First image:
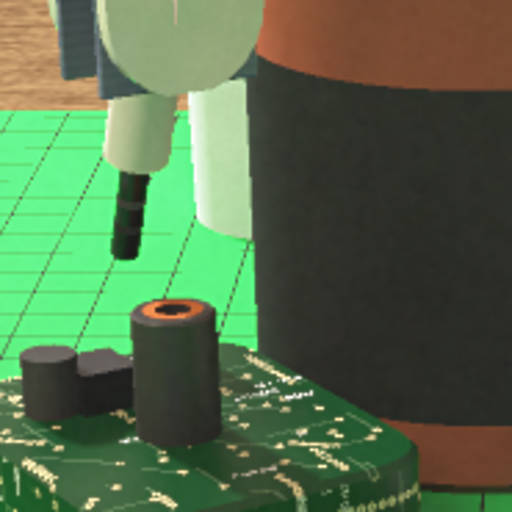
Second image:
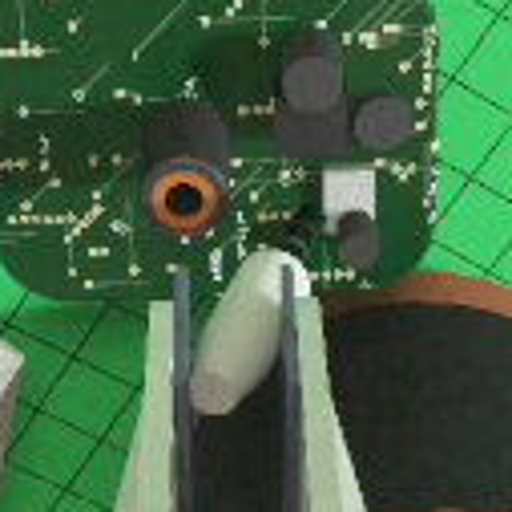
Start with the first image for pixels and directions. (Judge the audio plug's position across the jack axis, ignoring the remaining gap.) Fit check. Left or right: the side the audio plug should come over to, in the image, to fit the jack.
Right
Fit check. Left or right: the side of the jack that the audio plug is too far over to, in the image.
Left
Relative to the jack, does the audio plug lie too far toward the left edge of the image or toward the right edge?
It lies too far toward the left edge.
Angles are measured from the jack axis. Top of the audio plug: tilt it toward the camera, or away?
Away
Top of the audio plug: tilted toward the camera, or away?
Toward
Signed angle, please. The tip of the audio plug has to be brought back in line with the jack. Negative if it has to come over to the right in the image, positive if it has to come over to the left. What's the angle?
-8.8°
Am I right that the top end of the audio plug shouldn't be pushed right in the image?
Yes
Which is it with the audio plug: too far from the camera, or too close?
Too far from the camera, 13.0 mm.
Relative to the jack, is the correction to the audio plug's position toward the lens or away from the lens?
Toward the lens
